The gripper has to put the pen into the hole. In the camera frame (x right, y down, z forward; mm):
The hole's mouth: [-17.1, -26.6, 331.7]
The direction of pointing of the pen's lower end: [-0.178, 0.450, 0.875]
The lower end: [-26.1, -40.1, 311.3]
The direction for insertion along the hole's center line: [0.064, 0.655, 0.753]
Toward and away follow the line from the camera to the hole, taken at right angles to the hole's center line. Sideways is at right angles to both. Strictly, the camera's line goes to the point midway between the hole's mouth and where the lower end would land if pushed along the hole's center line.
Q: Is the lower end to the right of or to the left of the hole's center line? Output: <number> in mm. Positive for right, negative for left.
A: -8
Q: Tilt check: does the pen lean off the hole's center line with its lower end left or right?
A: left
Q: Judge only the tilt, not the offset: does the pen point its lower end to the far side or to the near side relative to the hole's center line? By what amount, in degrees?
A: far side, 15.9°
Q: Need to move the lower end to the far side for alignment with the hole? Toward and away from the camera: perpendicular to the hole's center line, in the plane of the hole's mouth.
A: yes
